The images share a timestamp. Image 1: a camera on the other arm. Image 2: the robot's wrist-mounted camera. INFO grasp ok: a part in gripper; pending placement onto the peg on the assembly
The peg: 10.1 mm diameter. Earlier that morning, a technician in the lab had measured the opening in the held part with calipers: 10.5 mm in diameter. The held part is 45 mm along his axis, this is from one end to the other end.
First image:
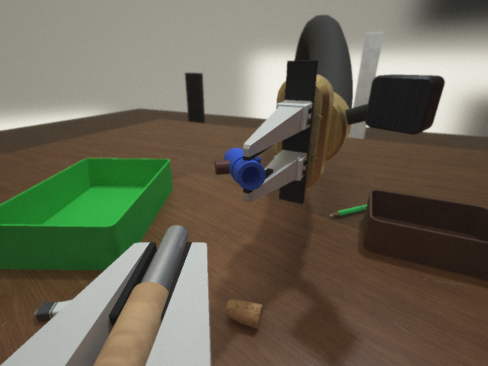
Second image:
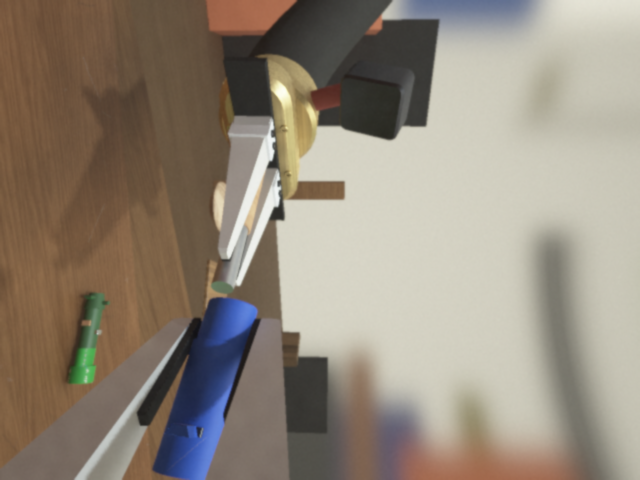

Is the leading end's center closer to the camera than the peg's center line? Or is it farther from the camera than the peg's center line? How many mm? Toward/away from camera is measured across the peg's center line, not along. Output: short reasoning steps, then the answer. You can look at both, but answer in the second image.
The second image: leading end at (233, 305), peg at (222, 287)
The first image: leading end at (251, 176), peg at (177, 234)
Let g be the gap along the axis, d the offset away from the second image's camera, and s the offset to the right in the second image
s ≈ 5.6 mm
In the second image it looks 4.6 mm out along the axis: 0.86 g + 0.51 d - 0.01 s = 4.6
In the first image it looks 40.8 mm out along the axis: 0.58 g - 0.56 d + 0.59 s = 40.8
Solving: g = 28.0 mm, d = -38.0 mm
Answer: 38.0 mm closer
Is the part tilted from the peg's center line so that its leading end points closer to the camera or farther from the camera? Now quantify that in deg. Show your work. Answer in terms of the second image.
If it were straight, the part would be seen about 62° from end-on
It's seen about 75° from end-on
Its rear end leans 75 - 62 = 13° farther from the camera, so its leading end points closer to the camera
Answer: 13° closer
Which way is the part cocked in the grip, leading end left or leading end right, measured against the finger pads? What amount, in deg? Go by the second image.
8° right
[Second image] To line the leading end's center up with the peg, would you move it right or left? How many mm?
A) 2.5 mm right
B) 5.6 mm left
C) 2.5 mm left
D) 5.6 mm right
B
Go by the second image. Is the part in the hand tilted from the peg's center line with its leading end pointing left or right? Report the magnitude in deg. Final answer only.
2° right
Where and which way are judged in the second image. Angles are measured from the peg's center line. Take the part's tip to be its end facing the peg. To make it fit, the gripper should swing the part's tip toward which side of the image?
Left
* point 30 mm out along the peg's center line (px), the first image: (190, 204)
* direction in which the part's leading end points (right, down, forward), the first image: [0.21, 0.27, -0.94]
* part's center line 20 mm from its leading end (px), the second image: (215, 371)
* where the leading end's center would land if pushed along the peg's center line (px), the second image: (249, 239)
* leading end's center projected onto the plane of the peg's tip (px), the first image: (253, 199)
